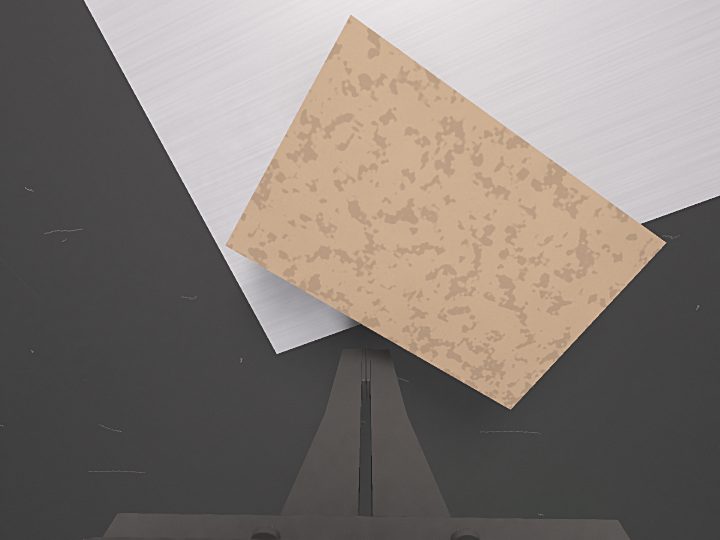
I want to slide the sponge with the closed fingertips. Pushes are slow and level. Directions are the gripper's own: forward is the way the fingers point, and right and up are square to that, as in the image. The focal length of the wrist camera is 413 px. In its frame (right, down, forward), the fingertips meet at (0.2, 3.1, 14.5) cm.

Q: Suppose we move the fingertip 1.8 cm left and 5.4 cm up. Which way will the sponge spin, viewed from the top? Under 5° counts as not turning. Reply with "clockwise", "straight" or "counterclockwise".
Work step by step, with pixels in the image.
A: The push goes from (366, 356) to (308, 204).
In the image, it goes mostly up.
The center of mass is at (435, 231). Projected to the push's height, it's at (433, 227).
The push's line passes left of the center of mass.
Pushing up, left of the center of mass, turns it clockwise.
Answer: clockwise

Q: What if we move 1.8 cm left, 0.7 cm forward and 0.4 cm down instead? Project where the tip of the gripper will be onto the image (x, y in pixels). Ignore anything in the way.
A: (316, 355)
